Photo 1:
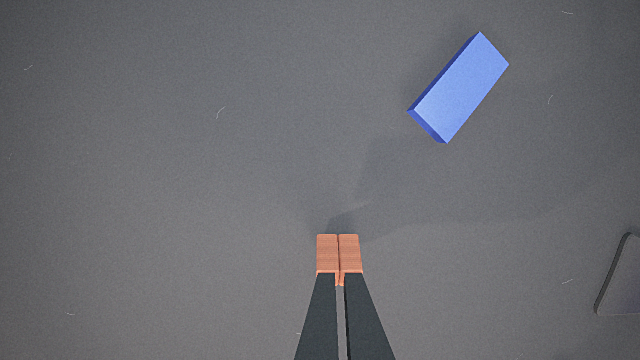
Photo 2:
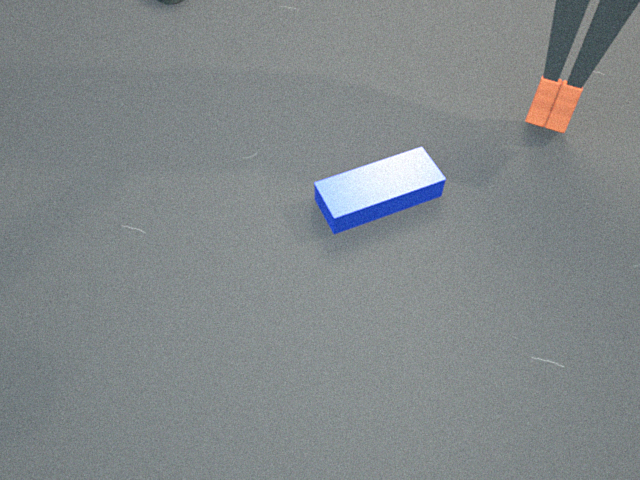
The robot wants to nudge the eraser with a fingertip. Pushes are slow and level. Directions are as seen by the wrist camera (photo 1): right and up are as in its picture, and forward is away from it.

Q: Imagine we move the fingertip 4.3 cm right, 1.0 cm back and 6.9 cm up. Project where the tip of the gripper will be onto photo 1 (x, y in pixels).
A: [424, 103]

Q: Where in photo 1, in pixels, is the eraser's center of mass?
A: [460, 86]

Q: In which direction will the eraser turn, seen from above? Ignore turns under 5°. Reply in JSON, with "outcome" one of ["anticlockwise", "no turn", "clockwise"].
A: {"outcome": "clockwise"}
